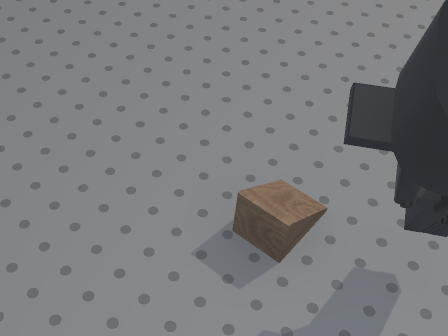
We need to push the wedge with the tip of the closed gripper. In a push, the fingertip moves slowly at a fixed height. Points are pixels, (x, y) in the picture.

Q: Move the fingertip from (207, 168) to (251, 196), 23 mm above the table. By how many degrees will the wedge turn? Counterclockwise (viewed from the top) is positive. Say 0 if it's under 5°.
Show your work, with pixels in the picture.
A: In the picture, it goes mostly right.
The center of mass is at (276, 215). Projected to the push's height, it's at (280, 199).
The push's line passes below the center of mass.
Pushing right, below the center of mass, turns it counterclockwise.
Answer: 28
